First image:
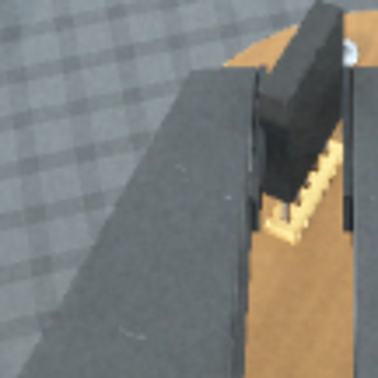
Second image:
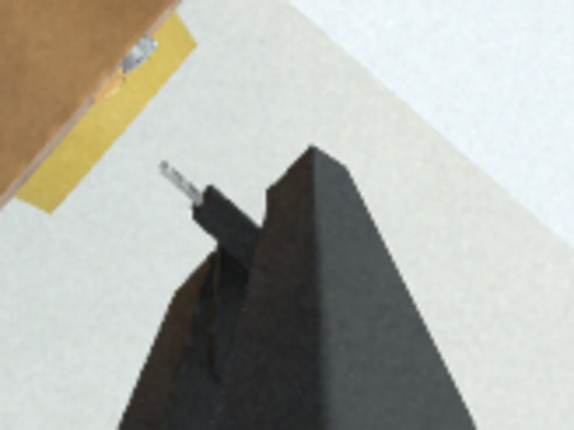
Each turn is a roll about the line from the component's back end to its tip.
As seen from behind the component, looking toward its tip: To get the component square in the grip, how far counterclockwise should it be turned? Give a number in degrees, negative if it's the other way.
26

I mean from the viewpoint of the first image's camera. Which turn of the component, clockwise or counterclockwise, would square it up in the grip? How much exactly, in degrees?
26° counterclockwise

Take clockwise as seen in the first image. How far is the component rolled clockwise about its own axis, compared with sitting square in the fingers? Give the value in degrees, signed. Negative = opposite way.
26

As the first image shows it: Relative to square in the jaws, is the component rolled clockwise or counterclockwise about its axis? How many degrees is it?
26° clockwise
